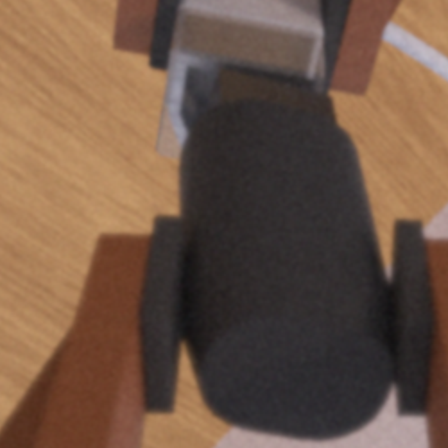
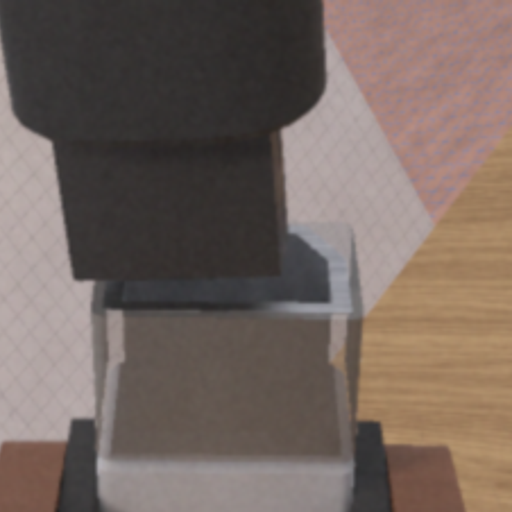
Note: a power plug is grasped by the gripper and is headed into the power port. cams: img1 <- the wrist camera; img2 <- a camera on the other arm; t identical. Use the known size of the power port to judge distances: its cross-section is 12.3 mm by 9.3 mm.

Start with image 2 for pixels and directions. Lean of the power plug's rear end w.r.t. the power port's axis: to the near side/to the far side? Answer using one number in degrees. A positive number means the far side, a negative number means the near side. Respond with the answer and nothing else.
0
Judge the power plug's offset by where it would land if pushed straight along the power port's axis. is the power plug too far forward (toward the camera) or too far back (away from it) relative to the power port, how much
too far forward, 1 mm
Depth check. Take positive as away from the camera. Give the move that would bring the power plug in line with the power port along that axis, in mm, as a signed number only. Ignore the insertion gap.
+1
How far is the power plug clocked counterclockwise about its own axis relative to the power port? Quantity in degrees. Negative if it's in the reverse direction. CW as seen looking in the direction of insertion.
-6
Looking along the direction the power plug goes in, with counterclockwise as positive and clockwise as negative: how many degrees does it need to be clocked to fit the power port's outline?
6°
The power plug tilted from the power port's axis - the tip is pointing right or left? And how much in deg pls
right, 5°
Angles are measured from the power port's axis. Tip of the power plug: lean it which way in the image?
Left
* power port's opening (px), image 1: [238, 115]
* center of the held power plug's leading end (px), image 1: [262, 118]
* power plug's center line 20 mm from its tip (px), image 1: [277, 226]
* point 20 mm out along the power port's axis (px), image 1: [230, 217]
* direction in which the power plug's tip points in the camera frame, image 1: [-0.10, -0.62, 0.78]
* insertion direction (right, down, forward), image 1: [-0.01, -0.61, 0.80]
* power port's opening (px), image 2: [227, 266]
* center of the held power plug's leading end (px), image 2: [186, 246]
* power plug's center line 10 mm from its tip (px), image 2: [169, 84]
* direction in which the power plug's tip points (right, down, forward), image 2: [0.07, 0.80, 0.59]
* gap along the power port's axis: 2 mm
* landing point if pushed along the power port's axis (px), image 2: [187, 274]
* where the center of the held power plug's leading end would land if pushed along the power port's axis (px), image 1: [263, 110]
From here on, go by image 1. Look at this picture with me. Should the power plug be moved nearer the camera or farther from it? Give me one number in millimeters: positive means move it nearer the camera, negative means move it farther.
-1 mm
